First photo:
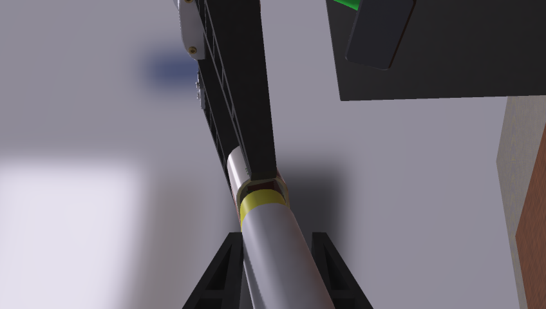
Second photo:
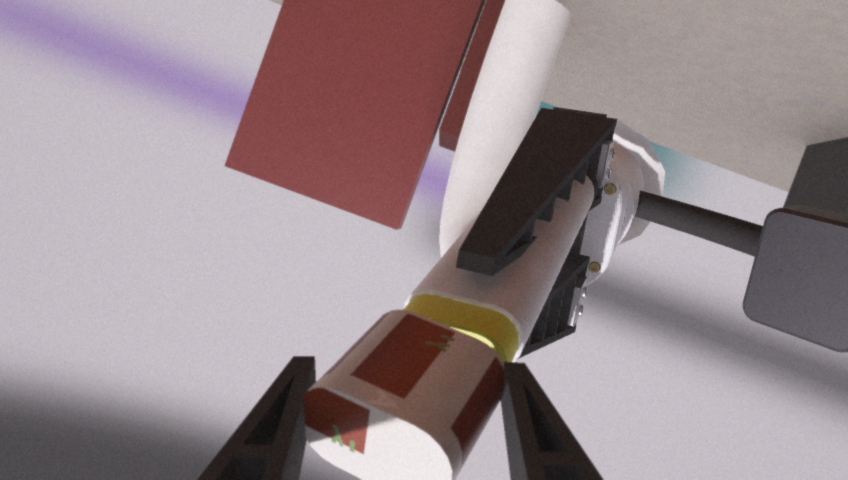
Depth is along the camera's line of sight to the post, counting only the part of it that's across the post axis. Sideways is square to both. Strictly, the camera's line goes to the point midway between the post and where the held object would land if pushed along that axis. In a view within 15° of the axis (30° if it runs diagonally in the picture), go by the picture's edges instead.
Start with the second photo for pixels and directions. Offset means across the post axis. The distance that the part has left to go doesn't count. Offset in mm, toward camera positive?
1.9 mm

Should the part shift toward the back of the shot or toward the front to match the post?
Toward the back

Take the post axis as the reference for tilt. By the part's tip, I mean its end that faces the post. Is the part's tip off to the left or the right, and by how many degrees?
The right, 2.8°

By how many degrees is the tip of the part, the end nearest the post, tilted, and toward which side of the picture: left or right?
2.8° to the right

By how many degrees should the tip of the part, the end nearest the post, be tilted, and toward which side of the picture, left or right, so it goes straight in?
2.8° to the left

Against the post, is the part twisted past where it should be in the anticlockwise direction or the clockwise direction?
clockwise

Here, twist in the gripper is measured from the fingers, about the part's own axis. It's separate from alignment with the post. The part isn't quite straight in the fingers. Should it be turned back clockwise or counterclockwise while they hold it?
It should be turned back counterclockwise, 6.5 degrees.

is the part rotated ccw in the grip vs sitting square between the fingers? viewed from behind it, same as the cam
no

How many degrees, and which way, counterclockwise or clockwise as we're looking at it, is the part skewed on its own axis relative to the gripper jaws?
6.5 degrees clockwise
